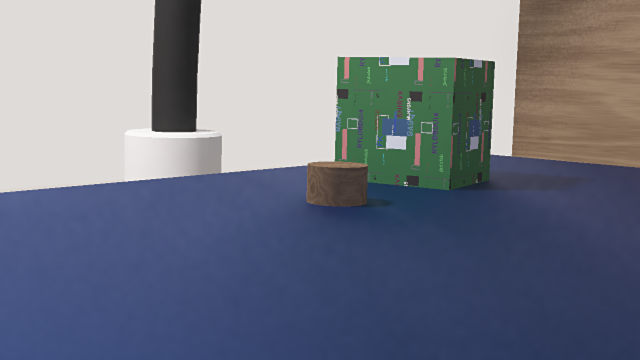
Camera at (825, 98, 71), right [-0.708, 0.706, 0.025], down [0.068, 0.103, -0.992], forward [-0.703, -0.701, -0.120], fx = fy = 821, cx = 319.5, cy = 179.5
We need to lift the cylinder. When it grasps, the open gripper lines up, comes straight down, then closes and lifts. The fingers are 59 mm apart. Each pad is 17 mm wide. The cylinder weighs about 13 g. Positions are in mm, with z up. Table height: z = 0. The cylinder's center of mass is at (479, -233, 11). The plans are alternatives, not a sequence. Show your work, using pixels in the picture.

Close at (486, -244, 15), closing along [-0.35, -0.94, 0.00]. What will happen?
Open fingertips: (295, 170) and (336, 182)
Their height above the table: 15 mm
Way in: clear.
The fingers overlap it by 8 mm from their tips.
Width at the pads: 34 mm
Once gripped, the pads press on it about 10° from head-on.
Weight: about 13 g
Center of mass: (337, 183), 10 mm horizontally from the middle of where it's gripped
The pads can hold that.
Answer: It's held firmly, and lifts cleanly.

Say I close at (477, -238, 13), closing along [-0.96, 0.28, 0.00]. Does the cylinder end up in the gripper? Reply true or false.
Open fingertips: (287, 179) and (374, 176)
Their height above the table: 13 mm
Way in: clear.
The fingers overlap it by 9 mm from their tips.
Width at the pads: 35 mm
Once gripped, the pads press on it head-on.
Weight: about 13 g
Center of mass: (337, 183), 6 mm horizontally from the middle of where it's gripped
The pads can hold that.
Answer: true
